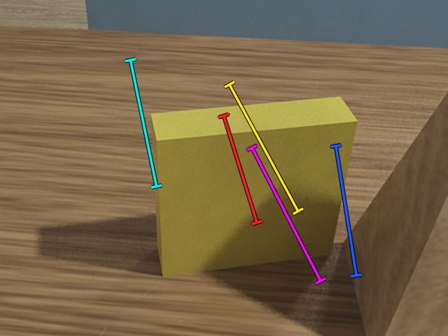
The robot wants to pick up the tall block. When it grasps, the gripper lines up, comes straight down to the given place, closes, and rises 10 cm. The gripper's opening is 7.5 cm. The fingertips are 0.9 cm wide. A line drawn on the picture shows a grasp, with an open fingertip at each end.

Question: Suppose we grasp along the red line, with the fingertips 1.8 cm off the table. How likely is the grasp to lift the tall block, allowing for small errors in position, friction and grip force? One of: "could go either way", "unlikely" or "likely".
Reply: unlikely
